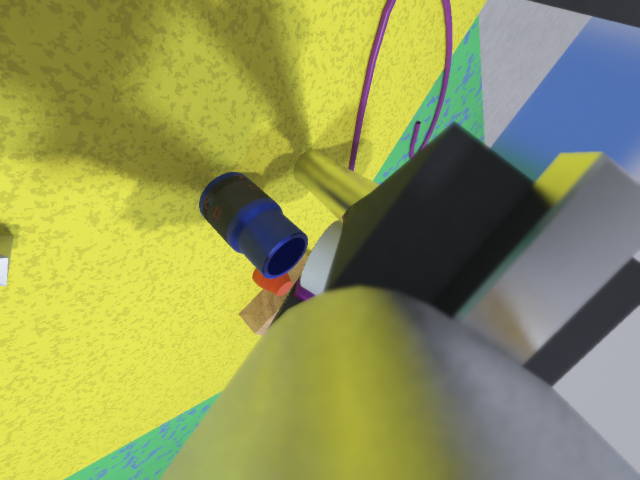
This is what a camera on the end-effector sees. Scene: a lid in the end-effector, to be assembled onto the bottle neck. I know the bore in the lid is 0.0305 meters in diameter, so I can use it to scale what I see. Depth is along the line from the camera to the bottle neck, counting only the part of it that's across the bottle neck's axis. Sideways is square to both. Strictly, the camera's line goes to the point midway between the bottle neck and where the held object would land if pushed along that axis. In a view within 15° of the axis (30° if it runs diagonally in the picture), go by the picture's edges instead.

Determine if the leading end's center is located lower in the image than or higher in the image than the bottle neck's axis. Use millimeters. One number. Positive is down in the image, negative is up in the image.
-12.2
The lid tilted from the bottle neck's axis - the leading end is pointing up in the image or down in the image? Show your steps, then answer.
Leading end at (321, 253)
10 mm back along its center line: (340, 264)
If it were straight, that would be at (336, 267)
The difference has a component of 4.7 px up in the image
At about 2.23 px/mm, that's 4.7 / 2.23 = 2.1 mm
Its back end leans asin(2.1 / 10) = 12° that way, so its leading end points down in the image
Final answer: Down
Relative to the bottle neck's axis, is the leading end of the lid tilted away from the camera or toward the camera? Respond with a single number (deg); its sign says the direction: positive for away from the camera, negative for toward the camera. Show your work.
Leading end at (321, 253)
10 mm back along its center line: (340, 264)
If it were straight, that would be at (336, 267)
The difference has a component of 1.0 px away from the camera
At about 0.73 px/mm, that's 1.0 / 0.73 = 1.4 mm
Its back end leans asin(1.4 / 10) = 8° that way, so its leading end points toward the camera
Final answer: -8
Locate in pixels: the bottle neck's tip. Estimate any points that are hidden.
(287, 256)
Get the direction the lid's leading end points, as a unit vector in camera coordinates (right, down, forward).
[-0.84, -0.47, 0.28]
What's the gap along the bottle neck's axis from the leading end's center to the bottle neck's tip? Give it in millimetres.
13.1 mm
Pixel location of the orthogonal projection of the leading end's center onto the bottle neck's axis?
(304, 274)
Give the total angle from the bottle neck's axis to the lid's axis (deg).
15°
